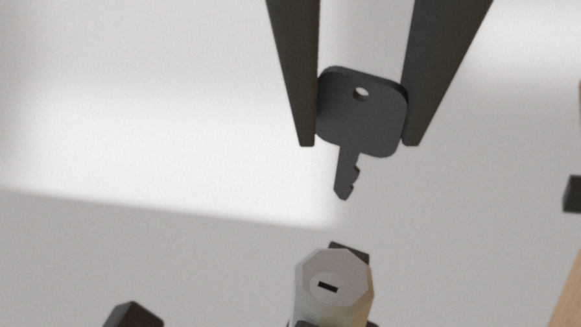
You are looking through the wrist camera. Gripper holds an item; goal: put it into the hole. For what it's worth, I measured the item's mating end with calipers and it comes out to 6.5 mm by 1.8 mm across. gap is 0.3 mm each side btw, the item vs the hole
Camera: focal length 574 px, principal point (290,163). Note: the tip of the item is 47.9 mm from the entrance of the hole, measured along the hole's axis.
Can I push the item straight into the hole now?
Yes. It's lined up and straight, so push it straight in.

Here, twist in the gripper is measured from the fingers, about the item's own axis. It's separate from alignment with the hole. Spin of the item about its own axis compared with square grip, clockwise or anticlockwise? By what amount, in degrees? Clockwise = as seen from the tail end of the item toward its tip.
22° clockwise

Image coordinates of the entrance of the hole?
(327,287)

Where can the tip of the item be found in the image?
(343,198)

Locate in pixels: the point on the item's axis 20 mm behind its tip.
(352,148)

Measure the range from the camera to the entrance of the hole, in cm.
20.6 cm

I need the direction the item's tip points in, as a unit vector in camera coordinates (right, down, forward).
[-0.05, 0.69, 0.72]

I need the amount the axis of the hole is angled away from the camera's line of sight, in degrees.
32

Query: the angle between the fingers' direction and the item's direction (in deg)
6

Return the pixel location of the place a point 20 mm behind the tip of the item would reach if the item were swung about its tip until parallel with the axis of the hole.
(352,149)

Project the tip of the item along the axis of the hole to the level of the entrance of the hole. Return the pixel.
(327,286)
